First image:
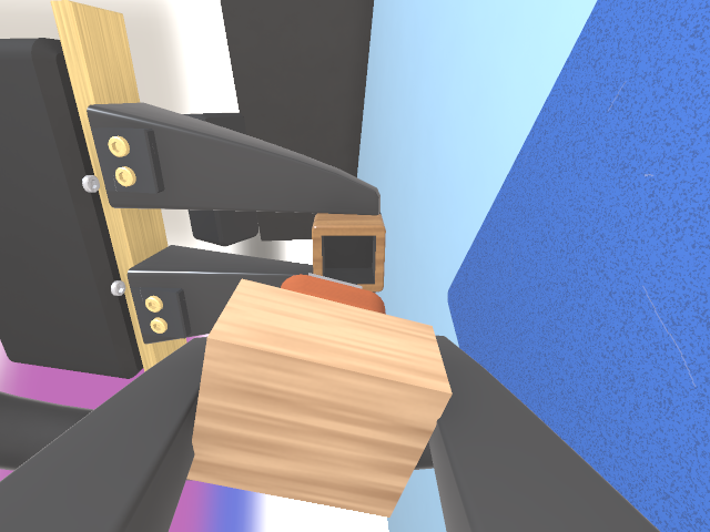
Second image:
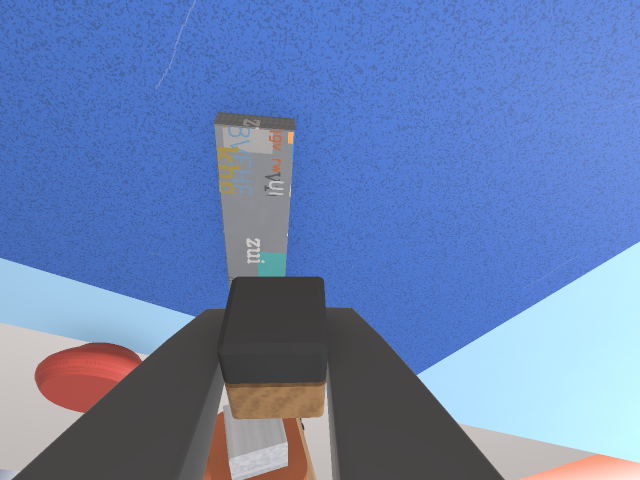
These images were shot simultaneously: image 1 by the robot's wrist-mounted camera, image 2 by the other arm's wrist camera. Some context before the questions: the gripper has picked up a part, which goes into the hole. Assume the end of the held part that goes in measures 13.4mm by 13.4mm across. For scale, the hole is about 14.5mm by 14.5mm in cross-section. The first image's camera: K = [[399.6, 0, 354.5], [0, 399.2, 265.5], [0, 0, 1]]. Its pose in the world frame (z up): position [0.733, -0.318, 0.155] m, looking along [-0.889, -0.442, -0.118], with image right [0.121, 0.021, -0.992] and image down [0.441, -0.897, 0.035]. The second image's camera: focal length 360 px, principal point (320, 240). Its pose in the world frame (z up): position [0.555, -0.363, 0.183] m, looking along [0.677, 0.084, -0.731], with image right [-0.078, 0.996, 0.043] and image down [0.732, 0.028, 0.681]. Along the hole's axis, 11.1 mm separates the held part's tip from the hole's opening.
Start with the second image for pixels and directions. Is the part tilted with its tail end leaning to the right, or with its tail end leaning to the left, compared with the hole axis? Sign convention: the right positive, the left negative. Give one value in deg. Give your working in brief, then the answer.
Tip at (254, 423)
30 mm back along its center line: (259, 477)
If it were straight, that would be at (262, 474)
The difference has a component of 3.5 px to the left
At about 3.59 px/mm, that's 3.5 / 3.59 = 1.0 mm
Its tail end leans asin(1.0 / 30) = 2° that way, so its tip points to the right
Answer: -2

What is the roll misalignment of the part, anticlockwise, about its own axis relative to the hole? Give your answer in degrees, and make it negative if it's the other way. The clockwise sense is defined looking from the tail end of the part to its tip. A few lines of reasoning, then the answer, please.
Across its tip, its midline runs from (226, 430) to (280, 416)
Matched to the hole, that would run from (227, 423) to (280, 422)
So it's rolled about 15° clockwise
Answer: -15

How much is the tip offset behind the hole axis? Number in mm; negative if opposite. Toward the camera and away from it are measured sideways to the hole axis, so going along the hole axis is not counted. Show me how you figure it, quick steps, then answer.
The second image: tip at (254, 423), hole at (280, 377)
The first image: tip at (329, 301), hole at (348, 260)
Let g be the gap along the axis, d the offset away from the second image's camera, and s the offset to the right in the second image
s ≈ -7.2 mm
In the second image it looks 9.6 mm out along the axis: 0.53 g - 0.84 d - 0.06 s = 9.6
In the first image it looks -5.2 mm across the axis (right is positive): 0.98 d + 0.2 s = -5.2
Solving: g = 11.2 mm, d = -3.8 mm
Answer: -3.8

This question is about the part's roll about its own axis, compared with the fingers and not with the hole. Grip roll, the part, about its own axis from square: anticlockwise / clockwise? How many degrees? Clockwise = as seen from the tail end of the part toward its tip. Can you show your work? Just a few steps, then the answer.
Across its tip, its midline runs from (226, 430) to (280, 416)
Square in the fingers, that would run from (227, 423) to (280, 422)
So it's rolled about 15° clockwise
Answer: 15° clockwise

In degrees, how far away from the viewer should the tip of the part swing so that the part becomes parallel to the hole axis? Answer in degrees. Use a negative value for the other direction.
-2

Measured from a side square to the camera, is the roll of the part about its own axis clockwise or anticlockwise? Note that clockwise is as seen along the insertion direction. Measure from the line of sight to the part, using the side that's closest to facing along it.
Clockwise

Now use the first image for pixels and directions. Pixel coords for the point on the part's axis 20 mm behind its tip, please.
(322, 350)

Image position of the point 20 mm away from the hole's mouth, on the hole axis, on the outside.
(349, 295)

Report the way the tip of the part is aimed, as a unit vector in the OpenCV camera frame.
[0.01, -0.43, 0.90]

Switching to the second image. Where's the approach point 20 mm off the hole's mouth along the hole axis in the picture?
(283, 419)

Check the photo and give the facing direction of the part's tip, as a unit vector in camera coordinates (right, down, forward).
[0.05, -0.82, -0.58]

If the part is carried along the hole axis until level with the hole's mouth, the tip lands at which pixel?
(250, 398)

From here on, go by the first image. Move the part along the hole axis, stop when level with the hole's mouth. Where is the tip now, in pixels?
(330, 281)

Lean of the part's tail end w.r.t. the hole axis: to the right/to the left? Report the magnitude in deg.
2° left

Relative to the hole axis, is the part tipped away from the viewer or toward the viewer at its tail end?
Away
